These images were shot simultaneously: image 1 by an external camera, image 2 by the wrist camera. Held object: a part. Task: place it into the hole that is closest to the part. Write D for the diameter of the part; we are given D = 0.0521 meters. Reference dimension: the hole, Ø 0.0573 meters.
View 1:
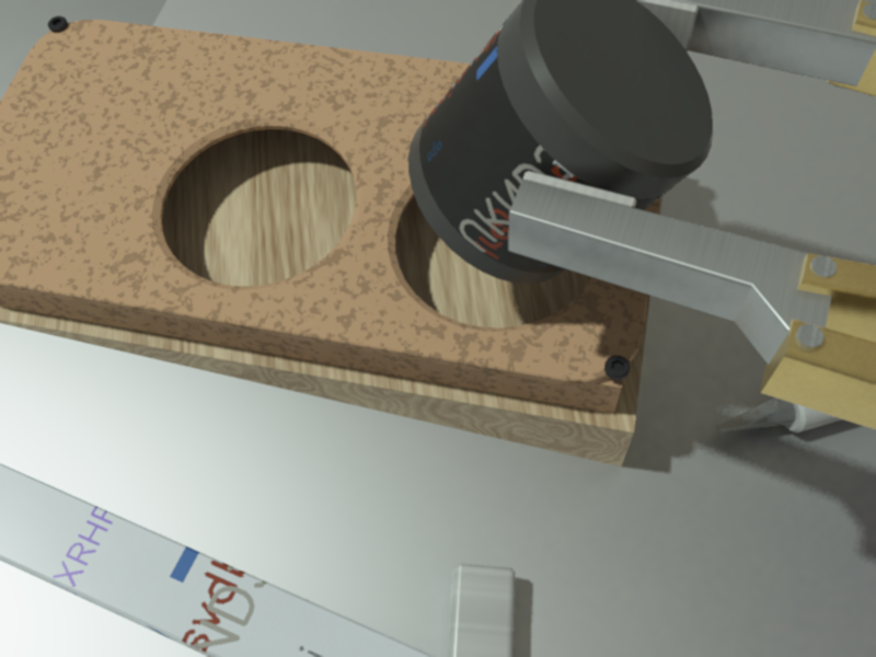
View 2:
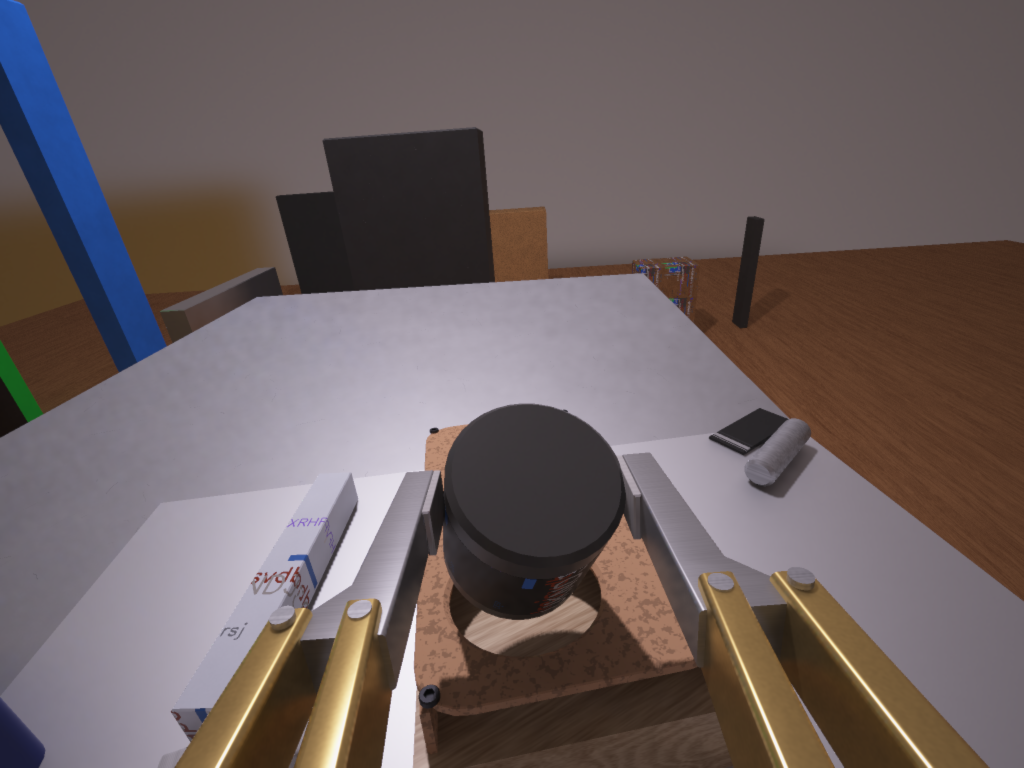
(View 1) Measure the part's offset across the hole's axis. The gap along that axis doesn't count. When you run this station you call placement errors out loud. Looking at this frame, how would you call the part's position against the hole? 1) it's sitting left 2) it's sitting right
1

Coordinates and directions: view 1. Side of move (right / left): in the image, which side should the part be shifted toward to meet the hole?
Right

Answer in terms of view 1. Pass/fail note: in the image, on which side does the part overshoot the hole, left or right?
Left

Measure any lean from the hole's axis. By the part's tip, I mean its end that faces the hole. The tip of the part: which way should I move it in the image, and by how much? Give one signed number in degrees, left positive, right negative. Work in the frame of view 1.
-33°

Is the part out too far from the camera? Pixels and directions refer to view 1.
No
